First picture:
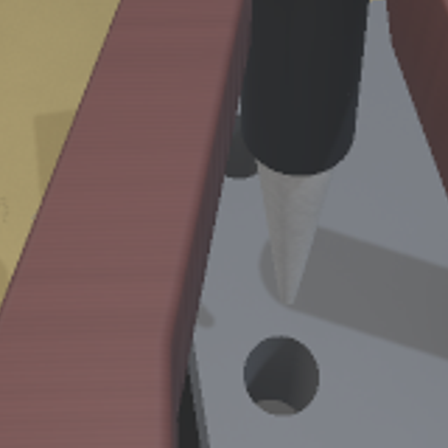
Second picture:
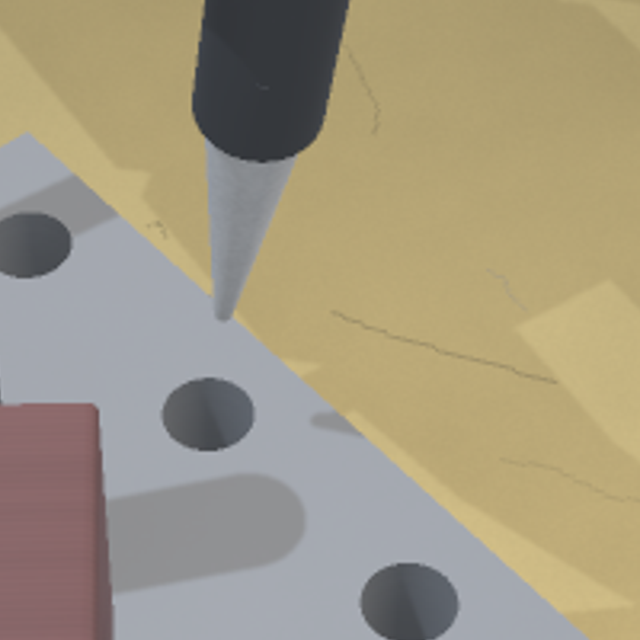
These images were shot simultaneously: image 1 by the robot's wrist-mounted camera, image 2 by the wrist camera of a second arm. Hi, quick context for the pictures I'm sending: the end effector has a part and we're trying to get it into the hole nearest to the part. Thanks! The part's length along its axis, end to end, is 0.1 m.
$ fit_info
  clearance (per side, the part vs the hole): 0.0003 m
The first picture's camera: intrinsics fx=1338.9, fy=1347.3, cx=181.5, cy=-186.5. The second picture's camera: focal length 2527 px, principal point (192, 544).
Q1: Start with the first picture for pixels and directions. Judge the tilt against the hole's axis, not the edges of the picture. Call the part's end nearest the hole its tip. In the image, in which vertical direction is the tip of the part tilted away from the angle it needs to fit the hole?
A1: Down

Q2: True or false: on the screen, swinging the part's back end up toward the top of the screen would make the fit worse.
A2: True

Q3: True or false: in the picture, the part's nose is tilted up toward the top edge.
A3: False

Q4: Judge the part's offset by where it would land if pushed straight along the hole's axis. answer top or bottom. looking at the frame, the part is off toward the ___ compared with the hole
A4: top

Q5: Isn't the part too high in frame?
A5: Yes
